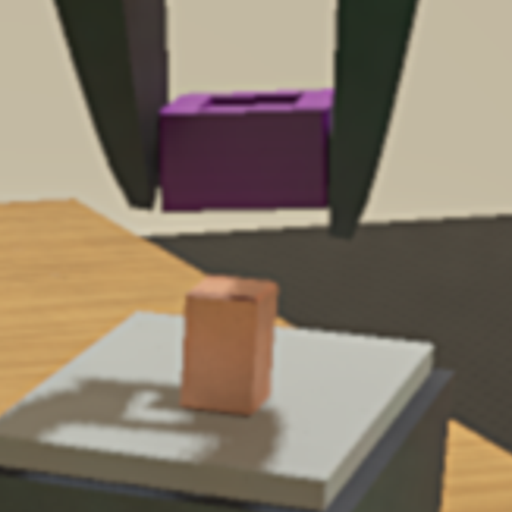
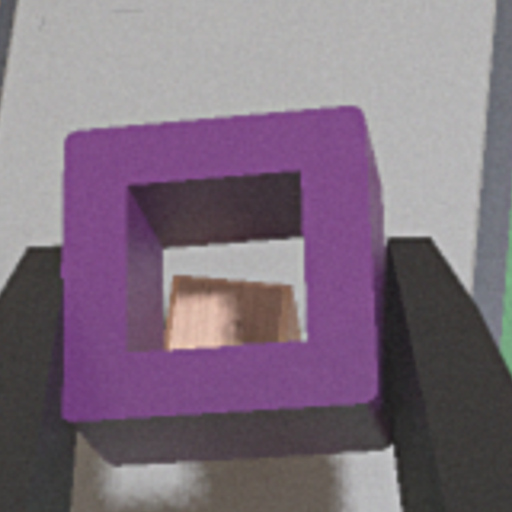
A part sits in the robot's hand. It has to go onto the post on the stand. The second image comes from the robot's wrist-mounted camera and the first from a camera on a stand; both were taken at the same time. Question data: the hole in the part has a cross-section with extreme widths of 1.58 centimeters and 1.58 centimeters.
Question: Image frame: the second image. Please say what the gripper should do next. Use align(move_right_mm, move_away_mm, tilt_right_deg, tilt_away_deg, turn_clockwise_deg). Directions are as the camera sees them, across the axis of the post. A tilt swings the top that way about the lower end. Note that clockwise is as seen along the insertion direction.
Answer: align(-2.4, 3.9, 4, -3, 8)
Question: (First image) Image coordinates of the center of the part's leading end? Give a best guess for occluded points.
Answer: [254, 198]
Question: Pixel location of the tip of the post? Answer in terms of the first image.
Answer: [232, 285]
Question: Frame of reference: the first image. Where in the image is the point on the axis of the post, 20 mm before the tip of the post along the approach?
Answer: [238, 170]
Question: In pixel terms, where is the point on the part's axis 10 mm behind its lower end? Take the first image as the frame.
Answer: [252, 138]
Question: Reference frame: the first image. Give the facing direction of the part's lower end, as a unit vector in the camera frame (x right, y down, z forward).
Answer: [0.06, 0.96, 0.29]
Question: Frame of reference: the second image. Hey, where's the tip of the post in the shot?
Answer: [224, 335]
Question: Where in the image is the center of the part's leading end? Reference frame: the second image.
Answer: [244, 319]
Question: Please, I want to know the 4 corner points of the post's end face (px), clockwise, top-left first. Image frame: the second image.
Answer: [178, 279], [283, 289], [271, 392], [164, 382]
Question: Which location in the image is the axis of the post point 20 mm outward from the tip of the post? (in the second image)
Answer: [205, 277]
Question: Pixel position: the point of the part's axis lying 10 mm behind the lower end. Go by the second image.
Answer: [226, 284]
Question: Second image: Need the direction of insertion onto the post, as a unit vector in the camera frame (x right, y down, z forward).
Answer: [0.10, 0.31, 0.94]
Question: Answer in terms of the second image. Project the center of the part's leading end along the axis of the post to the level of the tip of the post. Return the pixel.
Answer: [256, 363]
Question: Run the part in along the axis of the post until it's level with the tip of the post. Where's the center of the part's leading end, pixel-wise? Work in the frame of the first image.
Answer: [248, 291]
